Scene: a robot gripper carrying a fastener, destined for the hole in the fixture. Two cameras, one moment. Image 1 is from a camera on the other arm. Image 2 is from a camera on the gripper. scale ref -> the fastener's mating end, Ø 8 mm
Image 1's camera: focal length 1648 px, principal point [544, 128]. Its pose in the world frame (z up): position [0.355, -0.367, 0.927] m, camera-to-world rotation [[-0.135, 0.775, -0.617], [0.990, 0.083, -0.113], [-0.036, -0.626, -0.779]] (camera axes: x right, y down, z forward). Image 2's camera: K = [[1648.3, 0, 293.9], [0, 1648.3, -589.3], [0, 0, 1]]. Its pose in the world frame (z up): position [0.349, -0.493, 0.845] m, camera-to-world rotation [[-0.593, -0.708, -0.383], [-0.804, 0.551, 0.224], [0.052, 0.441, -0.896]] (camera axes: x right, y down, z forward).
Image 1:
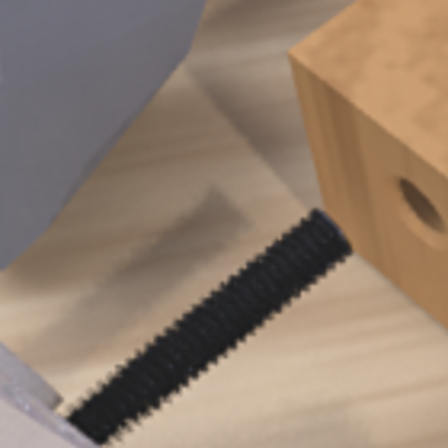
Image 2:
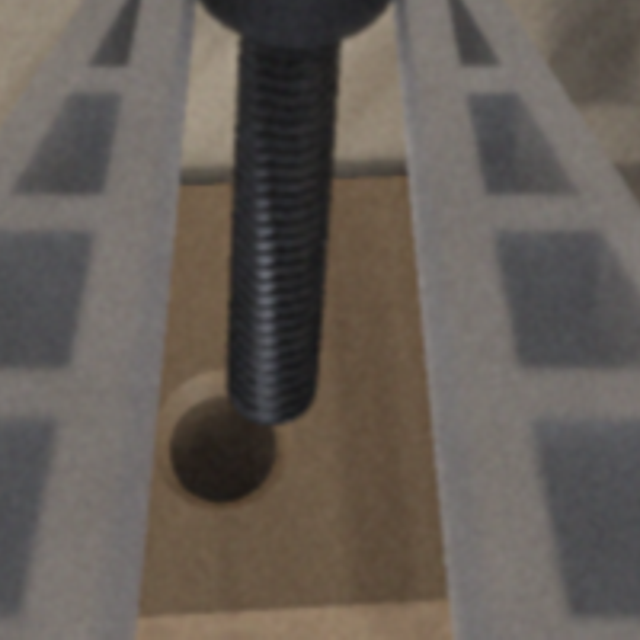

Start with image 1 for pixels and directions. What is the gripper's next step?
Tilt the fastener's back end 5 deg nearer to the camera, pivoting on its tip. Move the fastener 4.7 mm toward the bottom of the picture. Then guide it straight in.
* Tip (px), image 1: [334, 231]
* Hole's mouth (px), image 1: [417, 211]
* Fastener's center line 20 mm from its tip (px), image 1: [208, 332]
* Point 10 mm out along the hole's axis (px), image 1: [359, 259]
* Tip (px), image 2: [271, 384]
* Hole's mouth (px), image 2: [222, 437]
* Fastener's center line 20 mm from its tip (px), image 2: [281, 204]
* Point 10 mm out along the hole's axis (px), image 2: [220, 363]
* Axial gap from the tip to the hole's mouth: 10.1 mm
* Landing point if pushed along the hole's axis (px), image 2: [272, 459]
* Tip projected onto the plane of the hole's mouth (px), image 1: [393, 184]
